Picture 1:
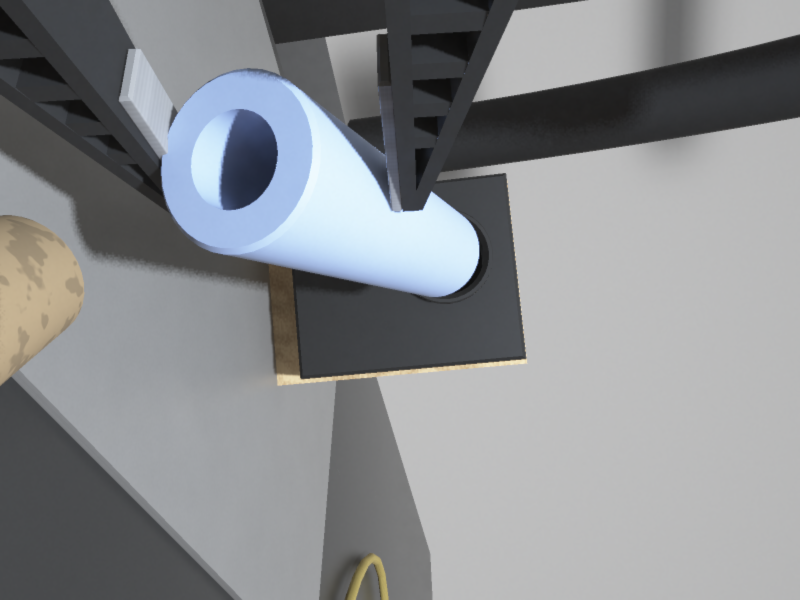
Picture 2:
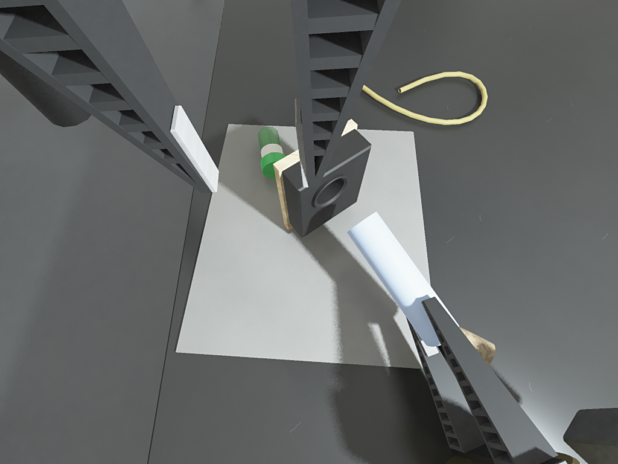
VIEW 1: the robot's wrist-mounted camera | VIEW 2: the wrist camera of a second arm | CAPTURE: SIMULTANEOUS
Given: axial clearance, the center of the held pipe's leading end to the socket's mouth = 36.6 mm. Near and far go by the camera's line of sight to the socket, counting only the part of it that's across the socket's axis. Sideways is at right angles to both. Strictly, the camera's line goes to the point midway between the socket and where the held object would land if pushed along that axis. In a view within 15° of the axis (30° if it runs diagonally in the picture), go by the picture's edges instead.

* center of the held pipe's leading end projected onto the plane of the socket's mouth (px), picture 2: (335, 192)
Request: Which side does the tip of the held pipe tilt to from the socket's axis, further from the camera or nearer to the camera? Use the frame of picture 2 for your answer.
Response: nearer
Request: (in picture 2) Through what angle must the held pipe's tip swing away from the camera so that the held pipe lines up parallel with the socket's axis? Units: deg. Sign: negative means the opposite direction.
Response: 13
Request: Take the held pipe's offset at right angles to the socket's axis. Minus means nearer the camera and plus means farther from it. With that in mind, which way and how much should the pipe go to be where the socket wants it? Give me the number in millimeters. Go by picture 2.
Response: -4.4 mm
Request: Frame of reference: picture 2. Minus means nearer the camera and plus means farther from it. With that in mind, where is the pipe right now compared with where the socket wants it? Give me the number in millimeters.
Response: +4.4 mm
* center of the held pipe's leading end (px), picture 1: (434, 252)
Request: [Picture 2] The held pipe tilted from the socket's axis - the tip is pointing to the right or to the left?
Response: right
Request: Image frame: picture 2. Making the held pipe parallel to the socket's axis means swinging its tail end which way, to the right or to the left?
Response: right
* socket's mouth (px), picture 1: (444, 255)
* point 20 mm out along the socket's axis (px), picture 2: (346, 209)
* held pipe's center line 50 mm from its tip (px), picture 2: (396, 271)
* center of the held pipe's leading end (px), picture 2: (361, 222)
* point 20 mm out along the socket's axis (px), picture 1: (443, 247)
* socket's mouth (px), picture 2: (331, 193)
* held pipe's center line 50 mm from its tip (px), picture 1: (379, 226)
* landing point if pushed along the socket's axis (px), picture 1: (438, 266)
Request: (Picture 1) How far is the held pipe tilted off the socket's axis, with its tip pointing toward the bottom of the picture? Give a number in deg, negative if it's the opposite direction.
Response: -1
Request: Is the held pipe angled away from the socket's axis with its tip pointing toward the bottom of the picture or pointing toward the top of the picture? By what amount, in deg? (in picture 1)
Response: up, 1°
